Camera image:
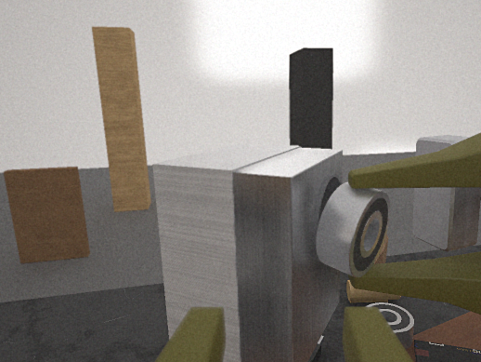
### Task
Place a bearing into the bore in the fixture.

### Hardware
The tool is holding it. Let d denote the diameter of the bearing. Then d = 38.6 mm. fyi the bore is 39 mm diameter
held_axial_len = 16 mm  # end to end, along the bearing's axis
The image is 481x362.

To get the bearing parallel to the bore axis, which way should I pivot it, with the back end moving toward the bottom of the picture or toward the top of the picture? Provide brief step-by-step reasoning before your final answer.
Leading end at (339, 223)
10 mm back along its center line: (359, 230)
If it were straight, that would be at (361, 226)
The difference has a component of 4.3 px toward the bottom of the picture
At about 2.29 px/mm, that's 4.3 / 2.29 = 1.9 mm
Its back end leans asin(1.9 / 10) = 11° that way, so its leading end points toward the top of the picture
So: Up
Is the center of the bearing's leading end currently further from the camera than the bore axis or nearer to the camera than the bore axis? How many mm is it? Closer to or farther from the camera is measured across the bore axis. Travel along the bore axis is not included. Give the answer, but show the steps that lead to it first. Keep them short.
Leading end at (339, 223), bore at (331, 217)
Gap along the axis ≈ 5.3 mm
Pushed straight in, it lands at (328, 221)
Its miss has a component of 2.7 px nearer to the camera
Scale that way ≈ 0.58 px/mm
Offset = 2.7 / 0.58 = 4.7 mm
So: 4.7 mm nearer
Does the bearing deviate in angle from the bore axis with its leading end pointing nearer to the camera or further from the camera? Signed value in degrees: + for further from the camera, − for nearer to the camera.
11
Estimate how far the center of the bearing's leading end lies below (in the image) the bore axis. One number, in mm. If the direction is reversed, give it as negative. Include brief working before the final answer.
Leading end at (339, 223), bore at (331, 217)
Gap along the axis ≈ 5.3 mm
Pushed straight in, it lands at (328, 221)
Its miss has a component of 4.4 px toward the bottom of the picture
Scale that way ≈ 2.16 px/mm
Offset = 4.4 / 2.16 = 2.0 mm
So: 2.0
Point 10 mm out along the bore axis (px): (352, 220)
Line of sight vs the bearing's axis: 65°
